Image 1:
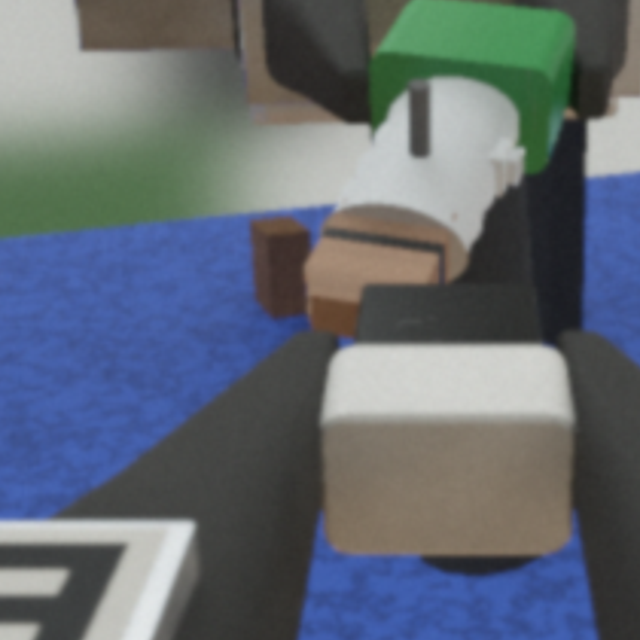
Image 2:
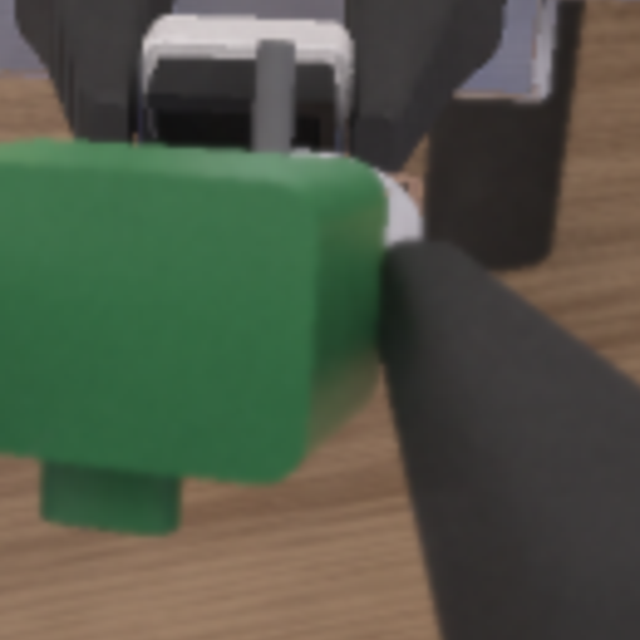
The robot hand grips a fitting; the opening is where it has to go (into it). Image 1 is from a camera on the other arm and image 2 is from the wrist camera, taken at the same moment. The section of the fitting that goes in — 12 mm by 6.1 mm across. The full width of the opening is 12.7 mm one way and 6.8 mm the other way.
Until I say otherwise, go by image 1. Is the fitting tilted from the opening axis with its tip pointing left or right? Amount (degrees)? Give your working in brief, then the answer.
Tip at [355, 321]
50 mm back along its center line: [475, 80]
If it were straight, that would be at [381, 144]
The difference has a component of 88.2 px right
At about 7.75 px/mm, that's 88.2 / 7.75 = 11.4 mm
Its tail end leans asin(11.4 / 50) = 13° that way, so its tip points left
Answer: left, 13°

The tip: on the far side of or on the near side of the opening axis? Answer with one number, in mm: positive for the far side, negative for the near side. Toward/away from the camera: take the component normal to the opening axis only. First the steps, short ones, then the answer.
Image 1: tip at [355, 321], opening at [447, 330]
Image 2: tip at [348, 209], opening at [237, 155]
Let g be the gap along the axis, d the offset away from image 1's camera, and s the offset to the right in image 1
s ≈ -8.5 mm
In image 1 it looks 0.9 mm out along the axis: 0.47 g - 0.88 d - 0.08 s = 0.9
In image 2 it looks 2.8 mm out along the axis: 0.27 g + 0.95 d + 0.18 s = 2.8
Solving: g = 5.9 mm, d = 2.9 mm
Answer: 2.9

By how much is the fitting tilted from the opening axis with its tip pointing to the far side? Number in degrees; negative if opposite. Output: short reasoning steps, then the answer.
Tip at [355, 321]
50 mm back along its center line: [475, 80]
If it were straight, that would be at [381, 144]
The difference has a component of 78.2 px to the near side
At about 7.52 px/mm, that's 78.2 / 7.52 = 10.4 mm
Its tail end leans asin(10.4 / 50) = 12° that way, so its tip points to the far side
Answer: 12

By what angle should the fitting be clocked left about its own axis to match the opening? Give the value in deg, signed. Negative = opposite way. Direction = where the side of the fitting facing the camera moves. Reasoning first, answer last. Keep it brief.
Across its tip, its midline runs from [311, 313] to [401, 328]
Matched to the opening, that would run from [311, 314] to [401, 327]
So it's rolled about 2° right
Answer: 2
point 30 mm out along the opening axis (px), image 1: [447, 203]
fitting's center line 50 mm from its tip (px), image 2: [131, 297]
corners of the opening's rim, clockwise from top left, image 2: [157, 109], [320, 117], [315, 200], [155, 192]
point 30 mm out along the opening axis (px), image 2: [218, 281]
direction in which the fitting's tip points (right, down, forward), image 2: [0.33, -0.09, 0.94]
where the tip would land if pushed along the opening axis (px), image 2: [347, 186]
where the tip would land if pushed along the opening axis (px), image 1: [351, 351]

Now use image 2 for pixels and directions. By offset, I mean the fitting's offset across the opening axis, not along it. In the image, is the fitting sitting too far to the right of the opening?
Yes

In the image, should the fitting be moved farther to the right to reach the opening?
No
